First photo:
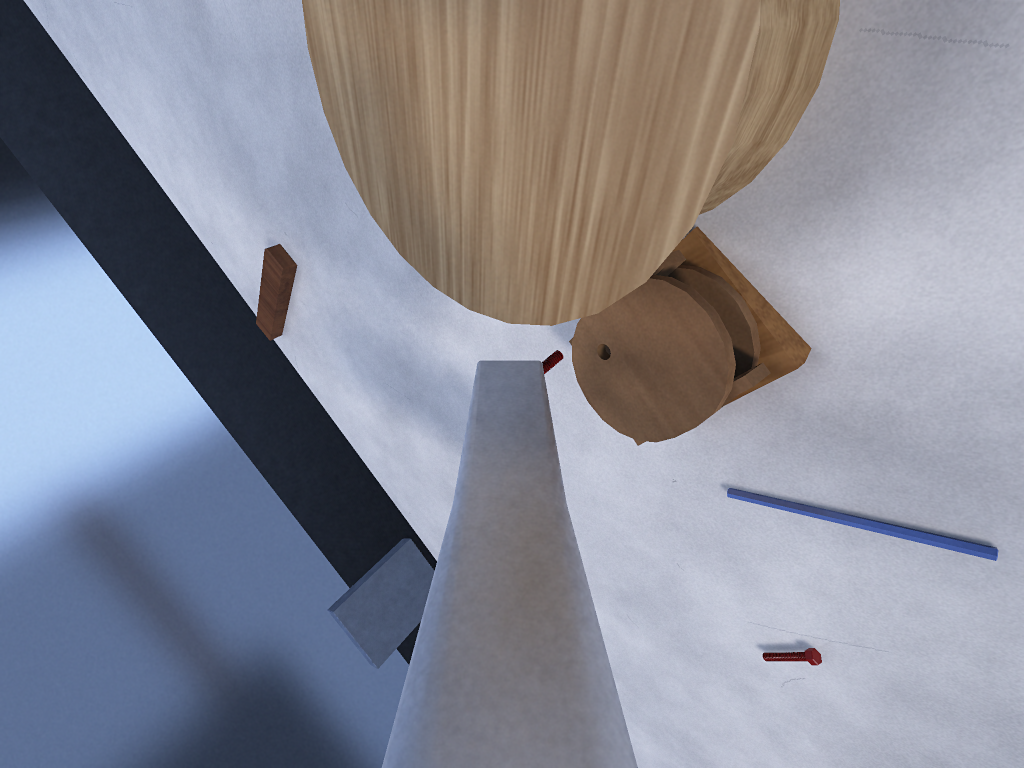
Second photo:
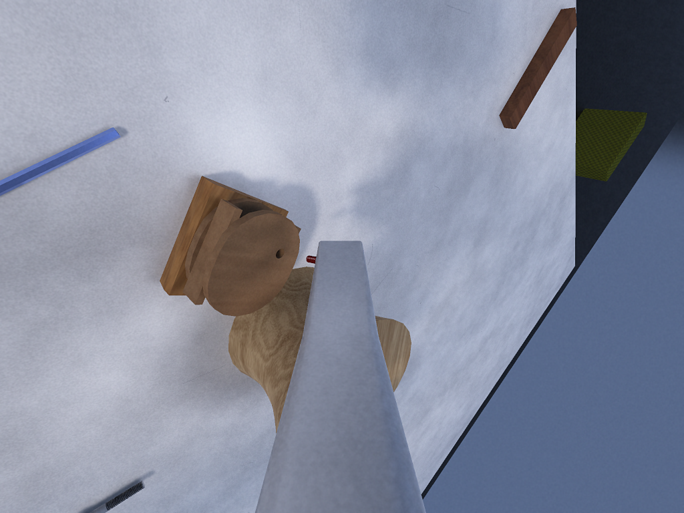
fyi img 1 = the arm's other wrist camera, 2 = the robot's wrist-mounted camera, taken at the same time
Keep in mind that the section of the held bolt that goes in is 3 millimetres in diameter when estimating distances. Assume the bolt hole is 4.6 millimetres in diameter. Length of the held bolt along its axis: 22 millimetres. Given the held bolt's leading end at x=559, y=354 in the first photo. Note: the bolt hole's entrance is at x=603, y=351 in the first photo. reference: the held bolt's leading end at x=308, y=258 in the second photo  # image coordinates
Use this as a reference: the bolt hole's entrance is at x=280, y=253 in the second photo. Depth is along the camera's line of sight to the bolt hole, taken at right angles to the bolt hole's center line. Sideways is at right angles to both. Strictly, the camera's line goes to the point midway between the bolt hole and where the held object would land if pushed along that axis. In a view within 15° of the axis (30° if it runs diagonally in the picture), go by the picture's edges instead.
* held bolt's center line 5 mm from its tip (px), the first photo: x=546, y=365
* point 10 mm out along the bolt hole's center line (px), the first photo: x=579, y=363
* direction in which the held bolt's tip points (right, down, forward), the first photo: [0.73, -0.59, 0.35]
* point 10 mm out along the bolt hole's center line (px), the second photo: x=295, y=264
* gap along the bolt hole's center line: 10.8 mm
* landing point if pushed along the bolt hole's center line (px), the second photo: x=291, y=247
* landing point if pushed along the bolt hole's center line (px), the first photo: x=586, y=343

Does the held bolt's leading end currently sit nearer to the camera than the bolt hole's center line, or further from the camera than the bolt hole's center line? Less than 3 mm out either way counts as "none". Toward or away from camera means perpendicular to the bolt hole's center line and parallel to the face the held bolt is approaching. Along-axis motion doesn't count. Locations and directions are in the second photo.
further

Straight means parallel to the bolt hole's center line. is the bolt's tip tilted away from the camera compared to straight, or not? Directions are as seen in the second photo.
yes

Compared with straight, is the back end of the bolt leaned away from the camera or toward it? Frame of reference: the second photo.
Toward the camera

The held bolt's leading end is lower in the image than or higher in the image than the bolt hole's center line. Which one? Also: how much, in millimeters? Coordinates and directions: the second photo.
4.7 mm higher

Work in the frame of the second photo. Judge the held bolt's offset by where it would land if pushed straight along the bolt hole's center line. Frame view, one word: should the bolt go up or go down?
down

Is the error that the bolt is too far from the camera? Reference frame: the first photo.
Yes

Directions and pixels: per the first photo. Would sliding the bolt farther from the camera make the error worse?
Yes

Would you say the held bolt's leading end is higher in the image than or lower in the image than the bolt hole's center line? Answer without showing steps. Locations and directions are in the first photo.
higher
